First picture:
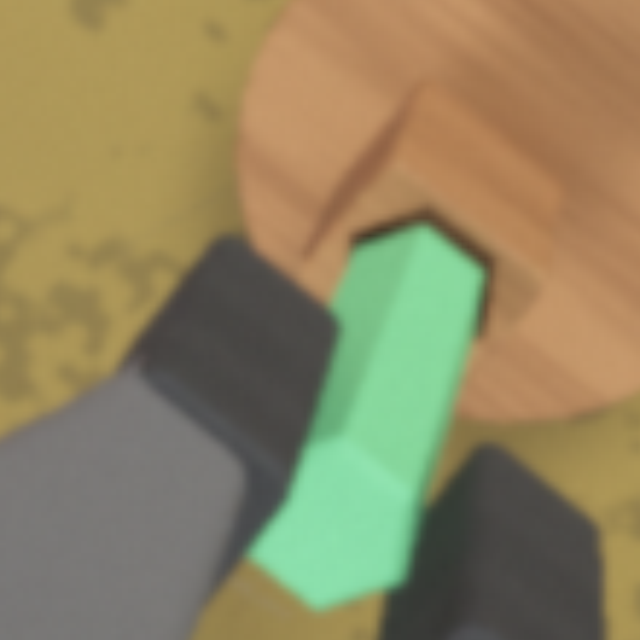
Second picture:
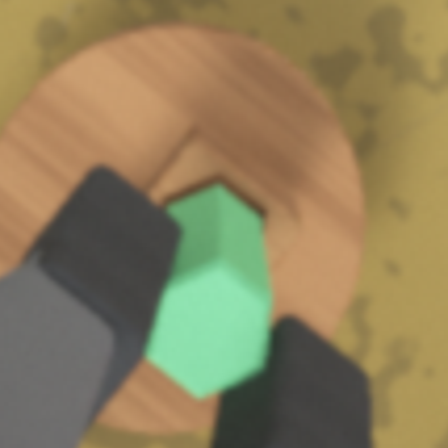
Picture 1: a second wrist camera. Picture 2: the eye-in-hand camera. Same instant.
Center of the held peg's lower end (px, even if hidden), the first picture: [414, 293]
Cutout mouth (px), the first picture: [417, 285]
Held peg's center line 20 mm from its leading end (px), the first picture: [369, 416]
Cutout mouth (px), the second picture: [210, 235]
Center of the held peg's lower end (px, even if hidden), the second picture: [210, 239]
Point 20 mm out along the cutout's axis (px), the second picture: [208, 273]
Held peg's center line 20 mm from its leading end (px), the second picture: [210, 286]
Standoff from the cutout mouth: 2 mm
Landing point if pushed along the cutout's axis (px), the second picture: [210, 236]
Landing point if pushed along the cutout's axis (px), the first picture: [417, 284]
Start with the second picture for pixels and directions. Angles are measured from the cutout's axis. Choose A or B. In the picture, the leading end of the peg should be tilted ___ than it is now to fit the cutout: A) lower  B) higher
A
